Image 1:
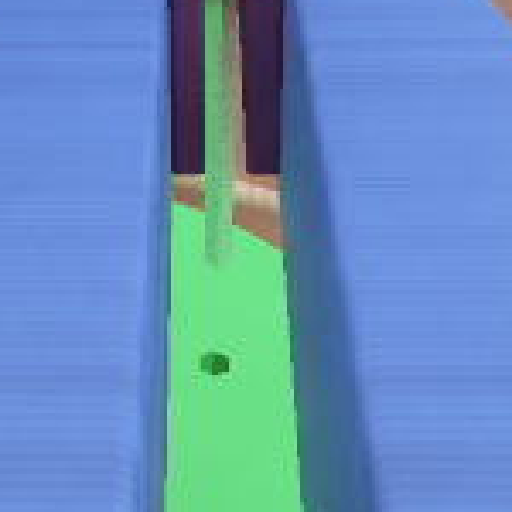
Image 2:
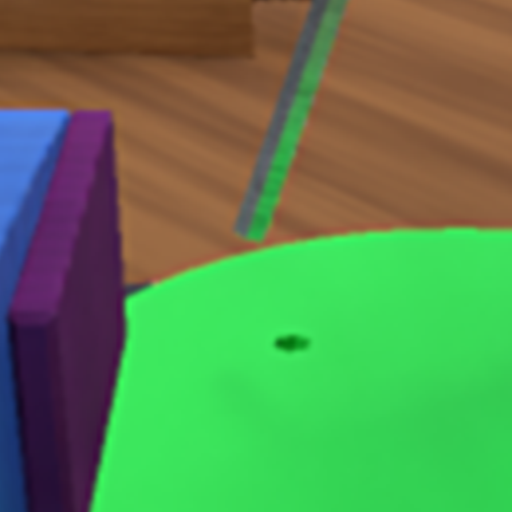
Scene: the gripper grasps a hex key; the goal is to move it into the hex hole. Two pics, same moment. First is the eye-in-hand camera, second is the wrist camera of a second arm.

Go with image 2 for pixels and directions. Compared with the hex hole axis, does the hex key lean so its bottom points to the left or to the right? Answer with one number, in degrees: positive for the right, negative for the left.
-18
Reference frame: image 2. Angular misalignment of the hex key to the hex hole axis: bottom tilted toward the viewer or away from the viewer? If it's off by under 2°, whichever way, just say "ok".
ok
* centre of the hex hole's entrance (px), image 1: [214, 363]
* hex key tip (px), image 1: [218, 257]
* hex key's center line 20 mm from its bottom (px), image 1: [219, 160]
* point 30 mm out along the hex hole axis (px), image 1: [239, 160]
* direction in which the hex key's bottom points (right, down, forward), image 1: [0.02, 0.67, 0.74]
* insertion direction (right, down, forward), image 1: [-0.07, 0.86, 0.50]
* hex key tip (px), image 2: [248, 234]
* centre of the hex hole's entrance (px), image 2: [292, 343]
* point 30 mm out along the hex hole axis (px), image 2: [291, 45]
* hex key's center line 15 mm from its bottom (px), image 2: [299, 88]
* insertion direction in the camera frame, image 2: [0.00, 0.92, 0.40]
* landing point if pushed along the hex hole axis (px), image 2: [250, 352]
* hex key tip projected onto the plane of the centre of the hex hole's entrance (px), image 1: [209, 334]
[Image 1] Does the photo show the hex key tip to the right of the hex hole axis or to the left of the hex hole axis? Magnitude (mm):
1 mm left
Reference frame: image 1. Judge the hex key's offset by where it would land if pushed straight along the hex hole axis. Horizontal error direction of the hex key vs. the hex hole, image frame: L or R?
L
